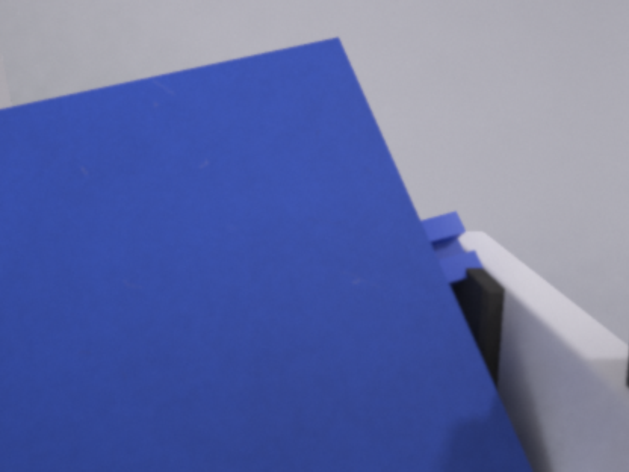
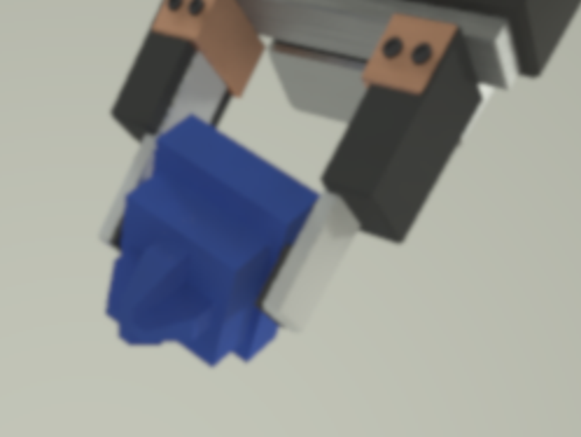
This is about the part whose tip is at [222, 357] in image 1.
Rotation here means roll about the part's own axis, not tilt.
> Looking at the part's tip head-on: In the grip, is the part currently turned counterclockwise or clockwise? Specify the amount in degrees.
clockwise, 14.9°
